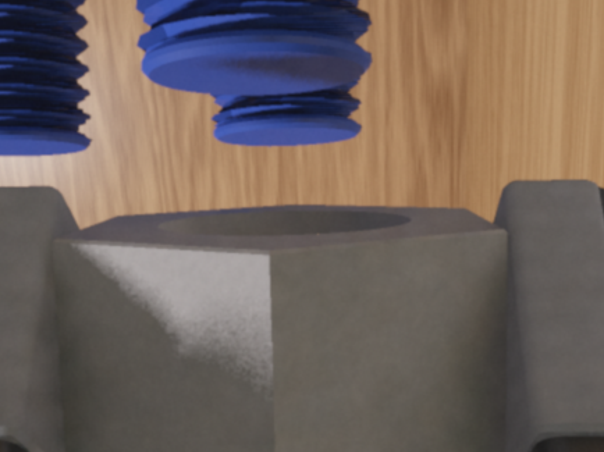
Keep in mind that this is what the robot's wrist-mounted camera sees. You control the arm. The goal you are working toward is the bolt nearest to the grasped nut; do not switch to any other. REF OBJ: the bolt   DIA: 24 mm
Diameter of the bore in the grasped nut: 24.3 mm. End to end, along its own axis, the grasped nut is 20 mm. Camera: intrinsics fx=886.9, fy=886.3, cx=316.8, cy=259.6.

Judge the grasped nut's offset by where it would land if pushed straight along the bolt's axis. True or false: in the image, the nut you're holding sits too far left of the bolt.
False
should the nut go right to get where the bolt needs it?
no
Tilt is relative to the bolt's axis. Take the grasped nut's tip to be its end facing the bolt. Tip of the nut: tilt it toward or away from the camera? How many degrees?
Away, 7°
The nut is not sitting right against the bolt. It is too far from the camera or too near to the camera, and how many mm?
Too near to the camera, by 4.3 mm.
